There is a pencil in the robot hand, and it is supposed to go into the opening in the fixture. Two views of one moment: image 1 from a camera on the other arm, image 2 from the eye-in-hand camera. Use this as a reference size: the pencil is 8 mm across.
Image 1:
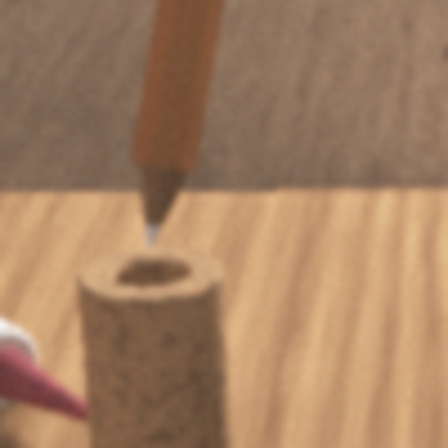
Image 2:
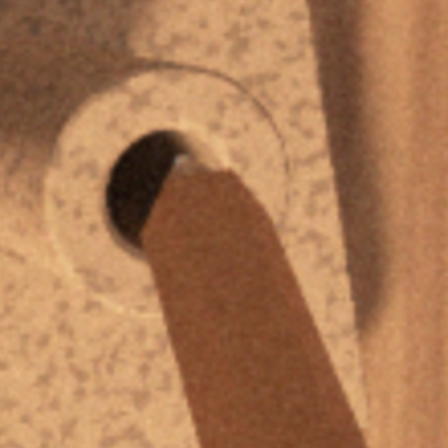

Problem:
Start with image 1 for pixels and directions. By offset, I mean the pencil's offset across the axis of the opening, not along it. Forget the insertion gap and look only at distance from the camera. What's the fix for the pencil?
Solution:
Move it away from the camera.

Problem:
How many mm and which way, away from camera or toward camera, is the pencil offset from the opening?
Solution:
3 mm toward the camera.

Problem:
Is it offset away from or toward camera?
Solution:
Toward

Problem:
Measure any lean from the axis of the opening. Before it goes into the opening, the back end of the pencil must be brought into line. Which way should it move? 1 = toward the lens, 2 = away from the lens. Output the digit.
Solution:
1

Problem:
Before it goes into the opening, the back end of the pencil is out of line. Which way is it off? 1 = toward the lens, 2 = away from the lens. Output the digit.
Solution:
2

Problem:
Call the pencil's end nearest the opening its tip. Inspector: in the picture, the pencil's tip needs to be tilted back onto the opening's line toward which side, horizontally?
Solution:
Right

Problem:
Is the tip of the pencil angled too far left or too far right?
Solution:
Too far left
